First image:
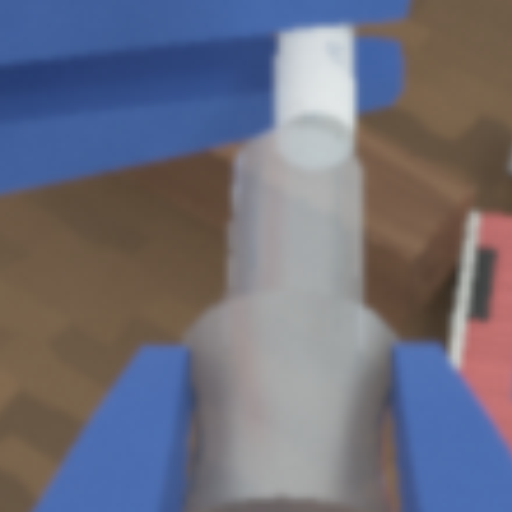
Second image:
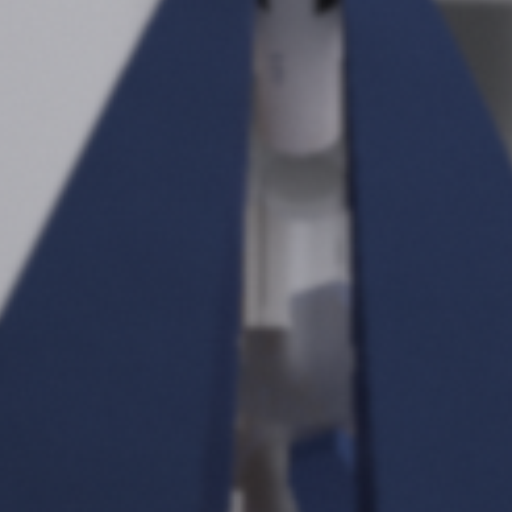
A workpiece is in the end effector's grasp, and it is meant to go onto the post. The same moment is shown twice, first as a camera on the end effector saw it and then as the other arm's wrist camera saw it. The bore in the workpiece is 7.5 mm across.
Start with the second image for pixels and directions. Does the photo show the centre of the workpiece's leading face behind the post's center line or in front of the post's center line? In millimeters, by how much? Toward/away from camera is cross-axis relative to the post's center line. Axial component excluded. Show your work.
The second image: leading end at [302, 176], post at [298, 128]
The first image: leading end at [297, 169], post at [315, 141]
Let g be the gap along the axis, d the offset away from the second image's camera, and s the offset to the right in the second image
s ≈ 0.3 mm
In the second image it looks 4.2 mm out along the axis: 0.79 g - 0.61 d = 4.2
In the first image it looks -1.6 mm across the axis (right is positive): 1.0 d + 0.01 s = -1.6
Solving: g = 4.1 mm, d = -1.6 mm
So: in front, 1.6 mm
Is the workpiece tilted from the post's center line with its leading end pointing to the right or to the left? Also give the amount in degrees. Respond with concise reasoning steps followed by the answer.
Leading end at [302, 176]
30 mm back along its center line: [296, 409]
If it were straight, that would be at [303, 405]
The difference has a component of 6.4 px to the left
At about 9.85 px/mm, that's 6.4 / 9.85 = 0.6 mm
Its rear end leans asin(0.6 / 30) = 1° that way, so its leading end points to the right
So: right, 1 degree
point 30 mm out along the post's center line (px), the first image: [315, 400]
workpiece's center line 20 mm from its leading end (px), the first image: [292, 343]
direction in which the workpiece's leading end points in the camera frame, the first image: [0.02, -0.82, 0.57]
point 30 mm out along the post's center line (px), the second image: [299, 364]
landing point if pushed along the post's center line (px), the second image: [302, 140]
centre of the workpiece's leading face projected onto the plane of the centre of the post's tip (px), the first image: [297, 138]
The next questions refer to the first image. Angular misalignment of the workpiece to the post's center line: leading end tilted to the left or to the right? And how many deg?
right, 1 degree
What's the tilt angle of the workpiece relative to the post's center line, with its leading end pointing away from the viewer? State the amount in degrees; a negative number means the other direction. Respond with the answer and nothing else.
-1
